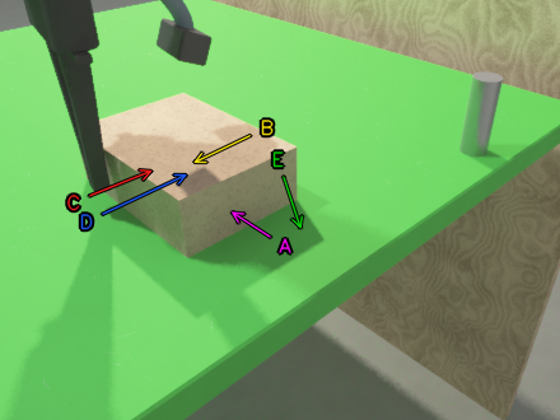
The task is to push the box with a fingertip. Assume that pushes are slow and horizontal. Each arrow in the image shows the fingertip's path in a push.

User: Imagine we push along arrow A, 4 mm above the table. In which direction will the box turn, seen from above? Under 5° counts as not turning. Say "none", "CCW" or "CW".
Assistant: none
